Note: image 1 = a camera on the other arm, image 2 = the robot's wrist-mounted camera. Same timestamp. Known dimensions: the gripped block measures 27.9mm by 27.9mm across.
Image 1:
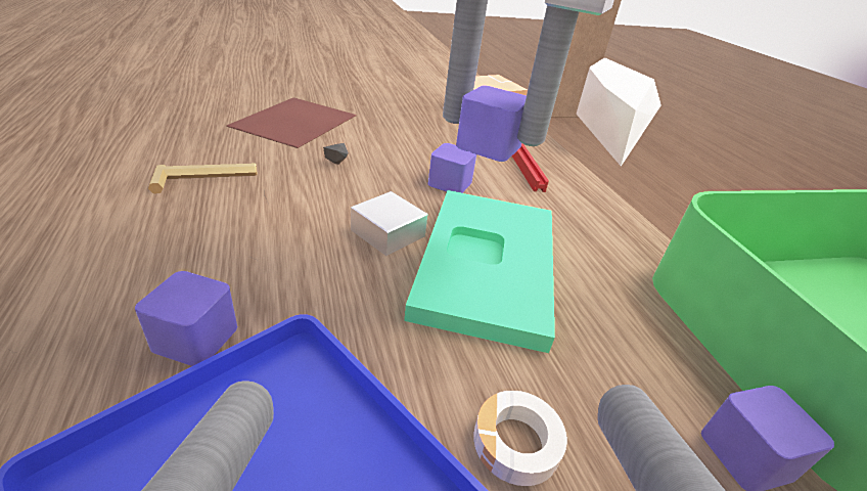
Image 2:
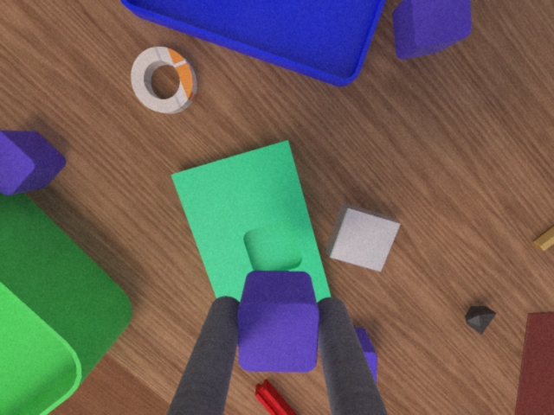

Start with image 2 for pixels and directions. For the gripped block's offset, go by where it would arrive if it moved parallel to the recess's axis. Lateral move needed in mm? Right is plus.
-3.6 mm
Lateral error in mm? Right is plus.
3.6 mm
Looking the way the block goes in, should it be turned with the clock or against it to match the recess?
Against it
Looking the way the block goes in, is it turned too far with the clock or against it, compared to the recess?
With it
